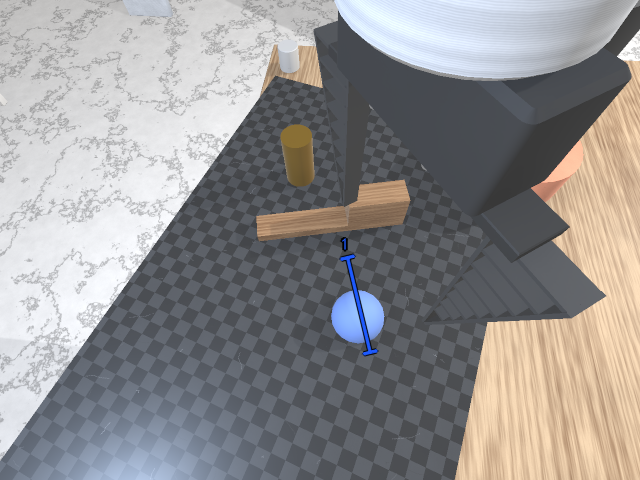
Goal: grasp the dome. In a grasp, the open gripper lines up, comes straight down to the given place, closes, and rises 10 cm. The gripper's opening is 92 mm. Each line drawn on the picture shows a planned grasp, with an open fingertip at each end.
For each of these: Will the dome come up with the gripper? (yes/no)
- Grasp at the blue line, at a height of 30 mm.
no
